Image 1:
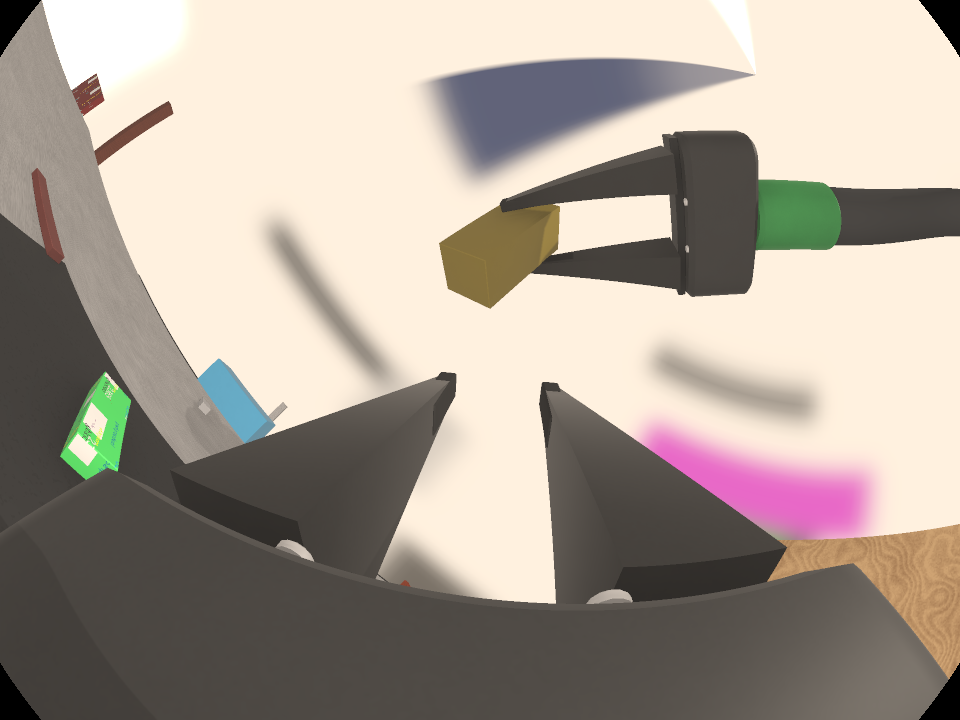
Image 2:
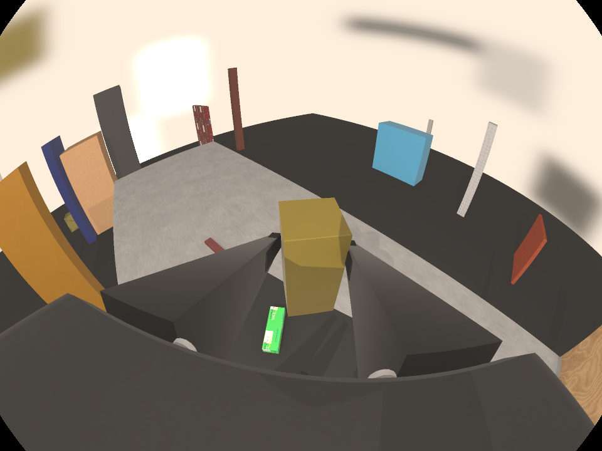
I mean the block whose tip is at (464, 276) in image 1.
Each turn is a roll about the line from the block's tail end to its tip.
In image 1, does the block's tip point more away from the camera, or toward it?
Toward
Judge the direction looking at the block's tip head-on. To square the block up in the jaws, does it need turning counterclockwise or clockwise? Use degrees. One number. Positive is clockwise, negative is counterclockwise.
-16
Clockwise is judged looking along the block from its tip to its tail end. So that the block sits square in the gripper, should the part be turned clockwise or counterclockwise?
Counterclockwise
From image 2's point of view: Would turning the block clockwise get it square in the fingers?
Yes
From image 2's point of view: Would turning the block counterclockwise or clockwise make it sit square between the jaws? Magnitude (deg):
Clockwise, 16°
